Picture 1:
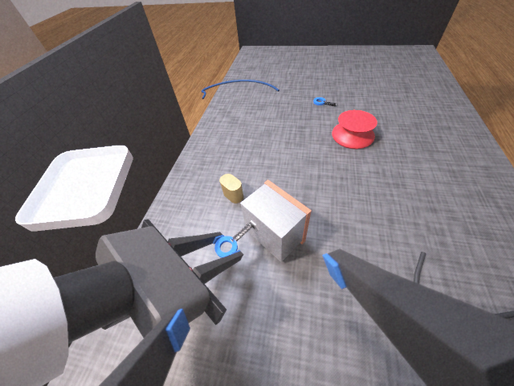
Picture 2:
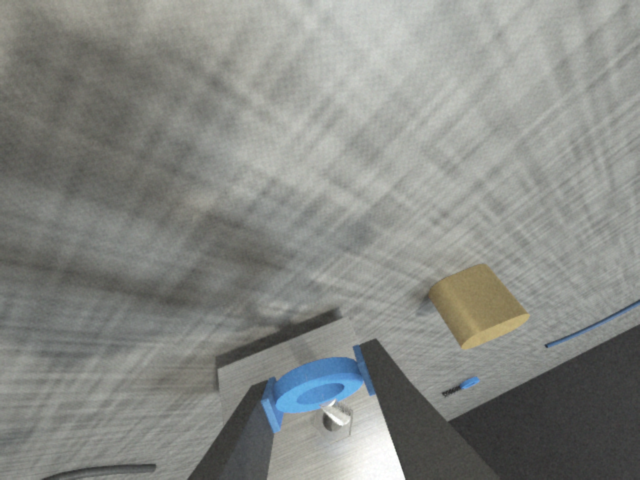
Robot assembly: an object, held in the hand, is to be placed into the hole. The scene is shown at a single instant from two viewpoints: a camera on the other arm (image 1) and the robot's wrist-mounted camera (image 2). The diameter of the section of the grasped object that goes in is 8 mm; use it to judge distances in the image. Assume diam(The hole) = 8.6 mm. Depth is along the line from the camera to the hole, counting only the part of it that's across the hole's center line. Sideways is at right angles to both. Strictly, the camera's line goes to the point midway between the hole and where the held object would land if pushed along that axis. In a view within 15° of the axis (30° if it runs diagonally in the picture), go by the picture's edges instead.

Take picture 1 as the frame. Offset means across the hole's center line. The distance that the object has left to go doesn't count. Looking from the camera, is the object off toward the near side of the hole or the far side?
Far side
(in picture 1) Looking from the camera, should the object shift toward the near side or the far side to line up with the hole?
Near side
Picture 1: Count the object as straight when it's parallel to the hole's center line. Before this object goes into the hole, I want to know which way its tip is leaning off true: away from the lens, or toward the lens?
Toward the lens
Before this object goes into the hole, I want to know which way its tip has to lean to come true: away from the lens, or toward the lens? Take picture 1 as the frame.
Away from the lens
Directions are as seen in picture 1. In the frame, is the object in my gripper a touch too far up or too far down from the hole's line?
up
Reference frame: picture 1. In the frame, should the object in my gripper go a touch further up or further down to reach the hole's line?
down
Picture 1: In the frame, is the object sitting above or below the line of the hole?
Above
